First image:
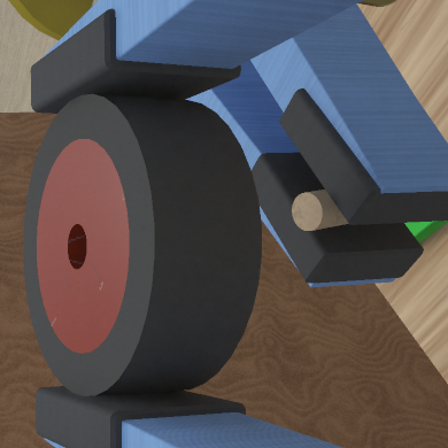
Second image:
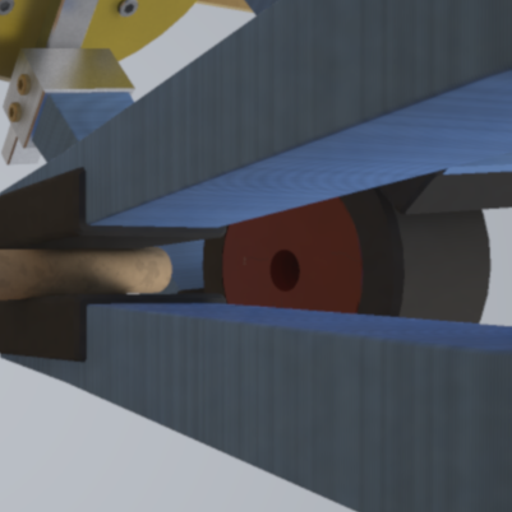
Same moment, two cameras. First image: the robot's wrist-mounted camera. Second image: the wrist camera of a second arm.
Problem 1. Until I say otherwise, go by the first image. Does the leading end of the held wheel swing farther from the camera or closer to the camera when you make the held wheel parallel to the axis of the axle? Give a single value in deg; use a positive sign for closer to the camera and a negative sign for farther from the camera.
-5
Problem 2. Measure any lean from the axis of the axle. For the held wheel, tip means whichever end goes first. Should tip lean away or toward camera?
away
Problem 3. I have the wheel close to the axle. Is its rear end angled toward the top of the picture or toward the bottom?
Top
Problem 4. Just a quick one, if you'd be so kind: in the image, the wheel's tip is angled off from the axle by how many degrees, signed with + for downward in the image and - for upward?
+9°
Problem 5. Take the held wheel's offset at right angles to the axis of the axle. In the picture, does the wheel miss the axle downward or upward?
It misses downward in the picture.
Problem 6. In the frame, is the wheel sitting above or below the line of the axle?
Below
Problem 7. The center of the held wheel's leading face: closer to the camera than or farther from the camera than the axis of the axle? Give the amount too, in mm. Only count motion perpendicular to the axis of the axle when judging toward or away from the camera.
closer, 0.3 mm
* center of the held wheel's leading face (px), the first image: [172, 246]
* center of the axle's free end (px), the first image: [306, 211]
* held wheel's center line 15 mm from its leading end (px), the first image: [79, 246]
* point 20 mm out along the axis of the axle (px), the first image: [207, 229]
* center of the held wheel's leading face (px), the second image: [284, 270]
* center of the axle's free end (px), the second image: [155, 269]
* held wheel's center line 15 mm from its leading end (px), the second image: [363, 263]
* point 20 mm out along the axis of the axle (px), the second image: [258, 266]
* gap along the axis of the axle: 27.1 mm
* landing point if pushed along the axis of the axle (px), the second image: [148, 275]
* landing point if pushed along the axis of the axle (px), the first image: [309, 221]
